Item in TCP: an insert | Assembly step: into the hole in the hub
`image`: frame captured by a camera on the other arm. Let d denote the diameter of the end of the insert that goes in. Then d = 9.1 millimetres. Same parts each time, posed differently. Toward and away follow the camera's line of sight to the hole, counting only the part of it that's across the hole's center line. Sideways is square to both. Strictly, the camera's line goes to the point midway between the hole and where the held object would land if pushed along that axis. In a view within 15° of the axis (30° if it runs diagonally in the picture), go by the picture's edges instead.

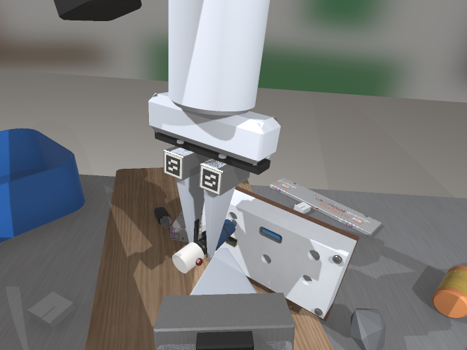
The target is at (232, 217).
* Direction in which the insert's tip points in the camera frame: [0.64, -0.48, 0.59]
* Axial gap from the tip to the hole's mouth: 0.5 mm

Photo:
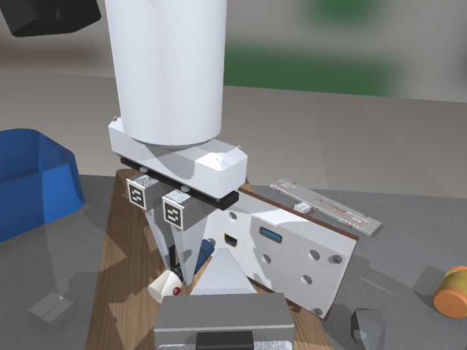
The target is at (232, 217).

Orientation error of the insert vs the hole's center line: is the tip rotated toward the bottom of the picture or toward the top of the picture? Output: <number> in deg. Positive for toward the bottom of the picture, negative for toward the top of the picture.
-5
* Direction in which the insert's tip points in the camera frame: [0.59, -0.56, 0.58]
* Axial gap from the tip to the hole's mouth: 28.2 mm

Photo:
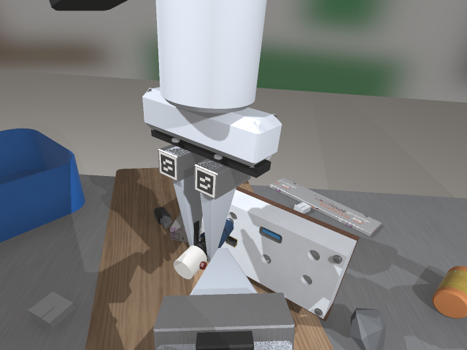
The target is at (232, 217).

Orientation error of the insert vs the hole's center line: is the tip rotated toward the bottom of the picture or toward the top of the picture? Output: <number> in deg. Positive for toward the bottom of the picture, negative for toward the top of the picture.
-6
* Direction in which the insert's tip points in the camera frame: [0.53, -0.54, 0.65]
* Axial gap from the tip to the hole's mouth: 8.1 mm

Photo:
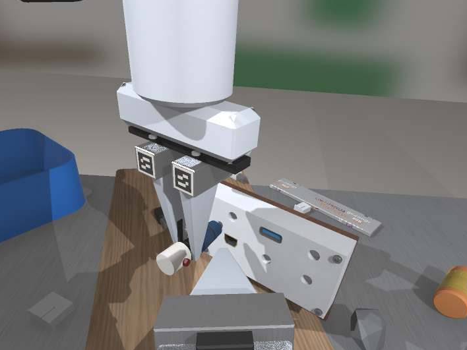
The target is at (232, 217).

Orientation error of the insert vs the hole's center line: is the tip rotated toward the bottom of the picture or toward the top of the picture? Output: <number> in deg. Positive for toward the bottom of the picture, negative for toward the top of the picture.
0
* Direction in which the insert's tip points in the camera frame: [0.56, -0.42, 0.71]
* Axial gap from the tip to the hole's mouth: 16.8 mm

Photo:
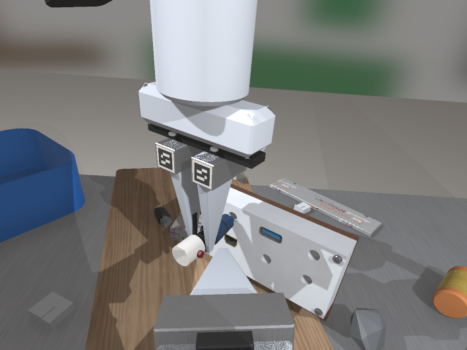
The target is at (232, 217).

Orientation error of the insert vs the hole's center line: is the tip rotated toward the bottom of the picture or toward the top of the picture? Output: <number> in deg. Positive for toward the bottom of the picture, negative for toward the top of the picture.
0
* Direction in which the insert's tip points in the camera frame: [0.59, -0.44, 0.68]
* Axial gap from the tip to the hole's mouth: 1.1 mm

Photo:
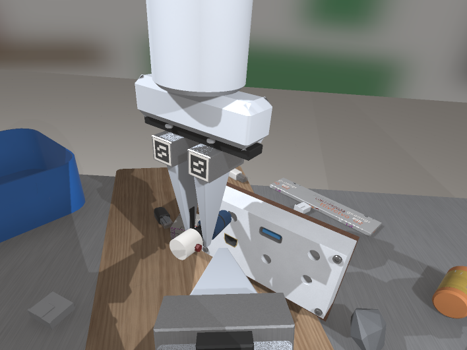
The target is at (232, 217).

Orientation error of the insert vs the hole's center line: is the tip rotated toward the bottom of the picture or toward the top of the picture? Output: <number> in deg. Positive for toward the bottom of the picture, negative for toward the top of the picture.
1
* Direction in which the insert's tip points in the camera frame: [0.57, -0.41, 0.71]
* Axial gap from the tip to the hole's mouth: 1.2 mm

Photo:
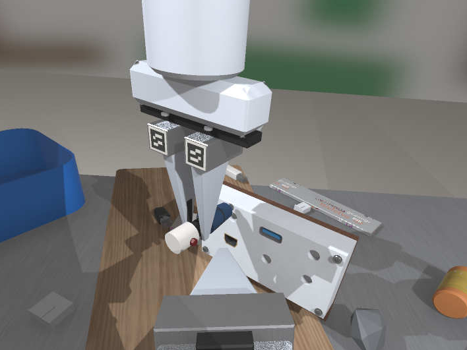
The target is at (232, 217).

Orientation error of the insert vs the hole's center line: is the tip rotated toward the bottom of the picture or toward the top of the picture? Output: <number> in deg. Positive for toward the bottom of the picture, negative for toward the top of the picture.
3
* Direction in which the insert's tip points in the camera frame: [0.64, -0.43, 0.64]
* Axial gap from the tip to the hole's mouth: 4.2 mm

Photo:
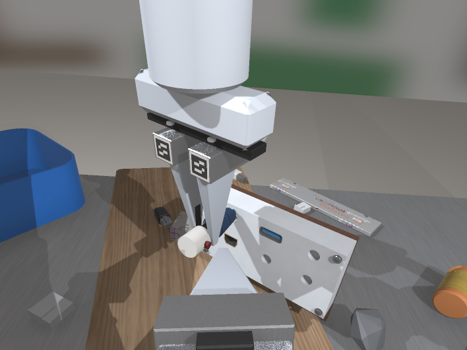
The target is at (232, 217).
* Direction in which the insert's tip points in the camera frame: [0.50, -0.40, 0.76]
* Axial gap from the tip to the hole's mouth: 0.5 mm
